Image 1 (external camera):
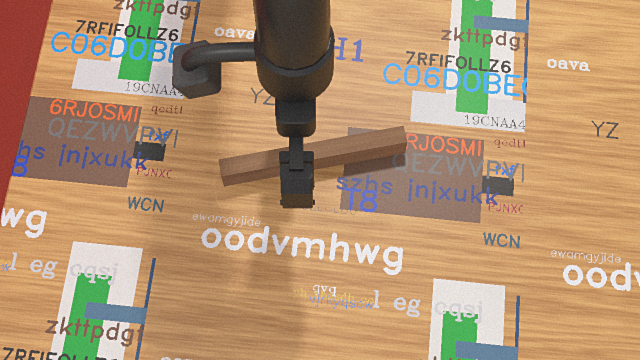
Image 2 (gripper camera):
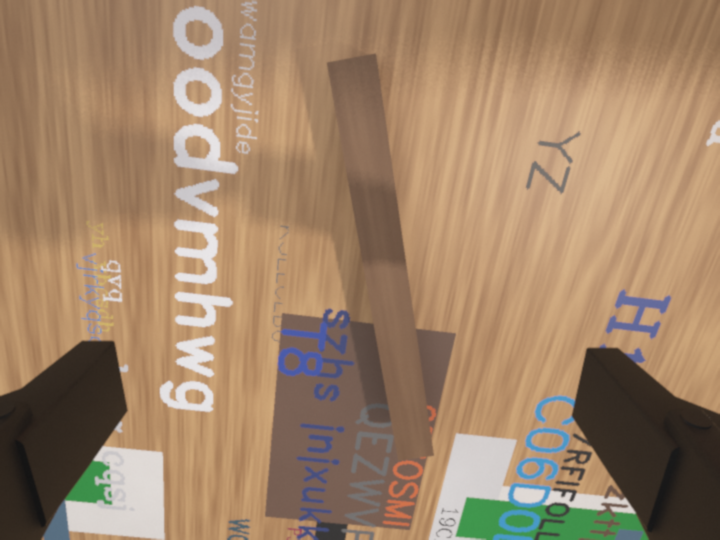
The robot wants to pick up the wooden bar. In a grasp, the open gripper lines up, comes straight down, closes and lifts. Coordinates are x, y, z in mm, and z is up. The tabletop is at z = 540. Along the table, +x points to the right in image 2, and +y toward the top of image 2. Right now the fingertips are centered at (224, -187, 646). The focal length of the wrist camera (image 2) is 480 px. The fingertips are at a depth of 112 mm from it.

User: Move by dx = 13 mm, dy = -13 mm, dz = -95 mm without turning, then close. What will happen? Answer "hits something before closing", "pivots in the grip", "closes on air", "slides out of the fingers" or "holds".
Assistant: holds
